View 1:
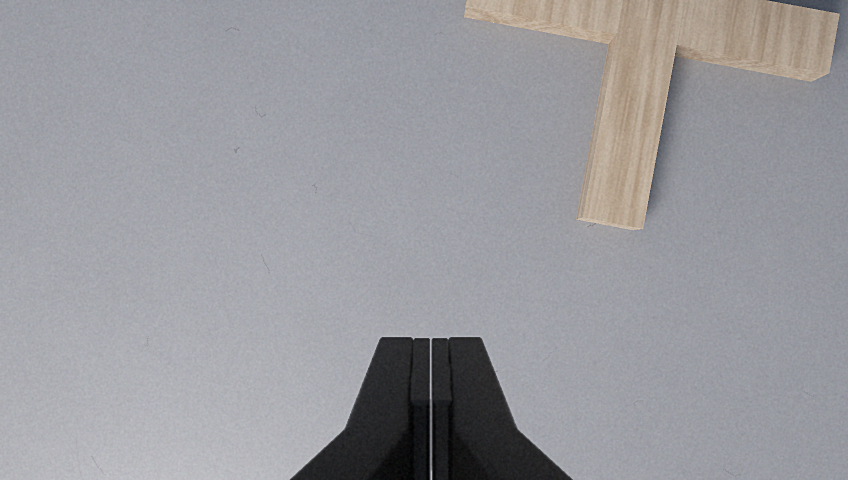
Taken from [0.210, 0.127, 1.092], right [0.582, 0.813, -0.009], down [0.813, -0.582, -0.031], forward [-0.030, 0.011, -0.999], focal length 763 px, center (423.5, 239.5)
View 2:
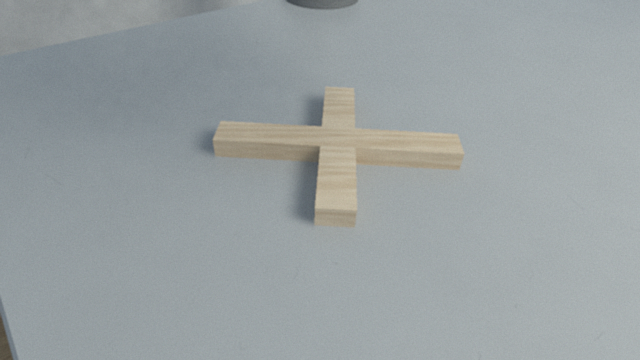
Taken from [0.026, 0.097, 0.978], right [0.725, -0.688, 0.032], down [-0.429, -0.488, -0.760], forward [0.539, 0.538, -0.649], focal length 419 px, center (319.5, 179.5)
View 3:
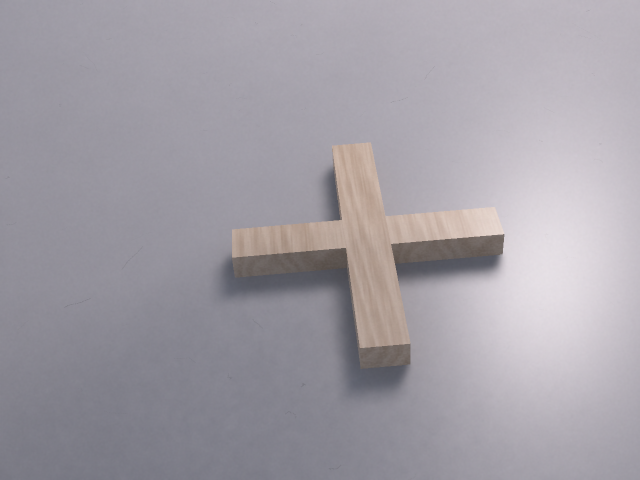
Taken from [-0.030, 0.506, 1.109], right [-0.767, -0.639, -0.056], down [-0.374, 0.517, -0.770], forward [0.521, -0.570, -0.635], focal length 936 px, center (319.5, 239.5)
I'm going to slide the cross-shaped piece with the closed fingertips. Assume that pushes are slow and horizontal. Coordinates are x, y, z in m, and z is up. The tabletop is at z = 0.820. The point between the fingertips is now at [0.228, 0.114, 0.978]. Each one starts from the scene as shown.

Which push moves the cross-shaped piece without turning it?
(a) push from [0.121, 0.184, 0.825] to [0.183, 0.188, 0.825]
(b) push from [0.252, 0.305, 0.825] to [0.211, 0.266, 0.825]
(b)
